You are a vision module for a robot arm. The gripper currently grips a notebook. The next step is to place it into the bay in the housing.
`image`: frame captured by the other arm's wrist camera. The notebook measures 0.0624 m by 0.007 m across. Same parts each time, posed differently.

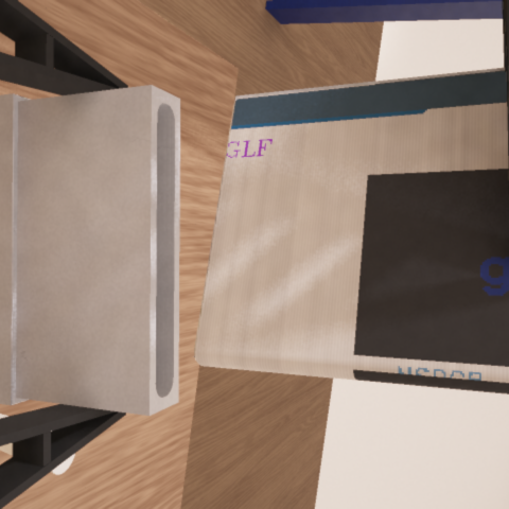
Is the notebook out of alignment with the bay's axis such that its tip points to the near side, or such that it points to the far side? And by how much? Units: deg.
0°
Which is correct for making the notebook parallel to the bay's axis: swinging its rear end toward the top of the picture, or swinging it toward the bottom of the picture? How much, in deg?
0°
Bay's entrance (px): (165, 250)
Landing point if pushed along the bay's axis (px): (176, 224)
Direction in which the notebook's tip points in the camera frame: [-0.89, 0.00, 0.45]
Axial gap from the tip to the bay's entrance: 10.7 mm

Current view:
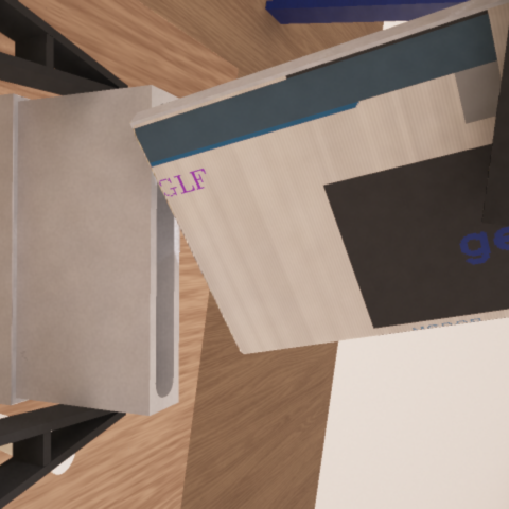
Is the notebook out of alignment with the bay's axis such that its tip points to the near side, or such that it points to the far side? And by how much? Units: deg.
0°
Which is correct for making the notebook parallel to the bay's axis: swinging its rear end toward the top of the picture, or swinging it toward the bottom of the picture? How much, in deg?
12° down
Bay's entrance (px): (165, 250)
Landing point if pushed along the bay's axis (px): (170, 244)
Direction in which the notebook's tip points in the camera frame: [-0.88, 0.20, 0.43]
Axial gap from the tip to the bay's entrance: 6.0 mm

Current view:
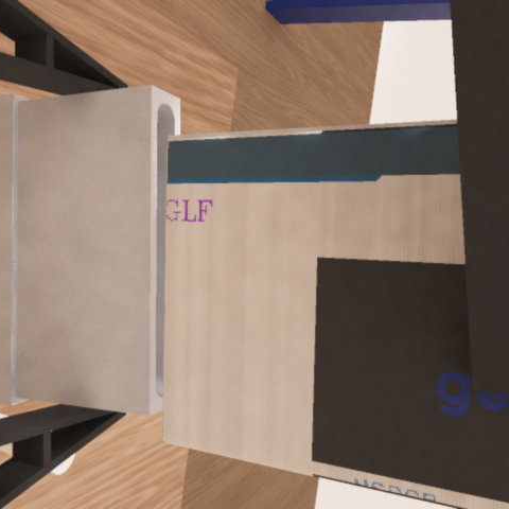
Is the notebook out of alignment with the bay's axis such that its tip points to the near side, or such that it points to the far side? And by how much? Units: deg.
4° to the far side
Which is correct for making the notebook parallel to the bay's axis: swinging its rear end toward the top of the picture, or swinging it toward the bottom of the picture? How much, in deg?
2° up
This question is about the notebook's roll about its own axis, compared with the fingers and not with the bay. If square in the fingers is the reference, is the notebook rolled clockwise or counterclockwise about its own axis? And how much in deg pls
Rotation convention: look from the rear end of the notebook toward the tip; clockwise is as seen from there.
20° clockwise
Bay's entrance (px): (165, 250)
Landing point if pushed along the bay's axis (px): (148, 289)
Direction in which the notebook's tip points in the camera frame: [-0.86, -0.04, 0.51]
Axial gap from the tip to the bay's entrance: 5.6 mm

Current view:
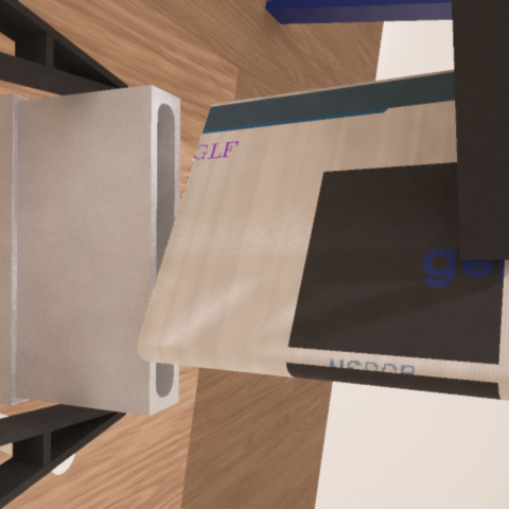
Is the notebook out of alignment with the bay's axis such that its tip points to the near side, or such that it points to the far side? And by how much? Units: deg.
6° to the far side
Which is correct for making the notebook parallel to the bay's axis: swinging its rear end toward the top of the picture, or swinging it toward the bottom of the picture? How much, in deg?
1° down
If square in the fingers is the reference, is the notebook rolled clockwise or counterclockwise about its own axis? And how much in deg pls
29° clockwise
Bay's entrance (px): (165, 250)
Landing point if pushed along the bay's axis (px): (166, 223)
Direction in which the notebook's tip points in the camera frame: [-0.84, 0.01, 0.54]
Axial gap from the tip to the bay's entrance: 3.9 mm

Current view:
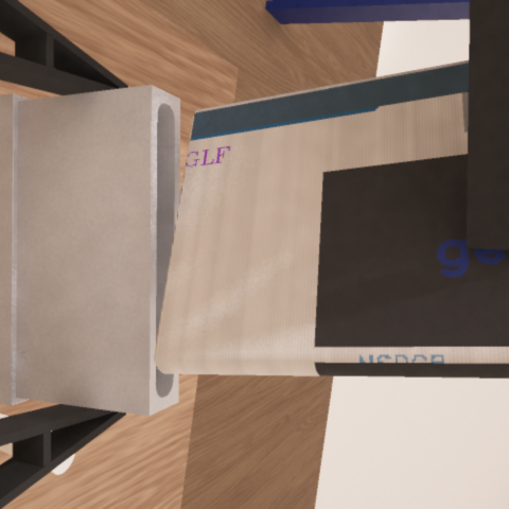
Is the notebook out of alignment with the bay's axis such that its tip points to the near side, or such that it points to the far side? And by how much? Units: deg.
0°
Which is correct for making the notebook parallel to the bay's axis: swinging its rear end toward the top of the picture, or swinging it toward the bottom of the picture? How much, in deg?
4° down
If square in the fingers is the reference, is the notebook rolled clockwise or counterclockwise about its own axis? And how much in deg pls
31° clockwise
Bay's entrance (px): (165, 250)
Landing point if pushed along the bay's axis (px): (165, 232)
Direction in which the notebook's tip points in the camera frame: [-0.89, 0.07, 0.44]
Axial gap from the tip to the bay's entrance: 3.7 mm

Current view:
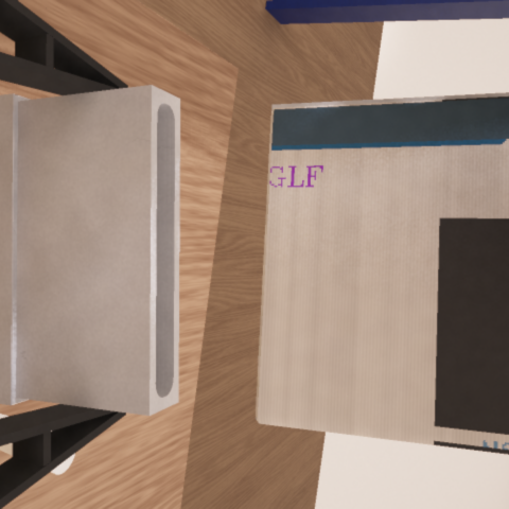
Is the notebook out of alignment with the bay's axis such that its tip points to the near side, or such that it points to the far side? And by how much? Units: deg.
6° to the near side
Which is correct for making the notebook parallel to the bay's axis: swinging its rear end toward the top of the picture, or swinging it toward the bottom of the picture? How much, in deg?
1° up
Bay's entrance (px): (165, 250)
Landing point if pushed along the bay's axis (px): (158, 260)
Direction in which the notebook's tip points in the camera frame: [-0.93, -0.03, 0.35]
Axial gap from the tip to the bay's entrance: 24.1 mm

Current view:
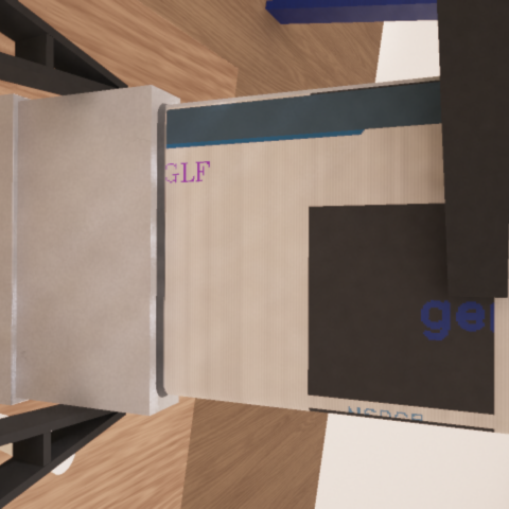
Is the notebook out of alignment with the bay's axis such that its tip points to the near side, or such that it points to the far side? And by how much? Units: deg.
0°
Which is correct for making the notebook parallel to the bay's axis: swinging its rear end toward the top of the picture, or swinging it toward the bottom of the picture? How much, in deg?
0°
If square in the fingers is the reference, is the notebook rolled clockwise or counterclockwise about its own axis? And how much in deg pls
0°
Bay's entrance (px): (165, 250)
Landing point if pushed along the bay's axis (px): (165, 250)
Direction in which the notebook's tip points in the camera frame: [-0.89, 0.00, 0.45]
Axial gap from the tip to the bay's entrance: 1.2 mm

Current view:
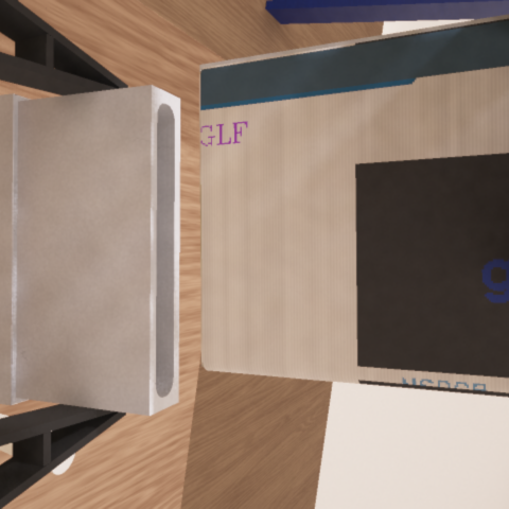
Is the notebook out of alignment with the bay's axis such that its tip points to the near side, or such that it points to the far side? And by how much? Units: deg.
2° to the far side
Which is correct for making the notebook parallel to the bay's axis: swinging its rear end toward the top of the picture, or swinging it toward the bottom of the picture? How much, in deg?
1° down
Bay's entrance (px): (165, 250)
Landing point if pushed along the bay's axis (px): (158, 219)
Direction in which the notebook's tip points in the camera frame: [-0.88, 0.01, 0.48]
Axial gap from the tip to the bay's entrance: 11.1 mm
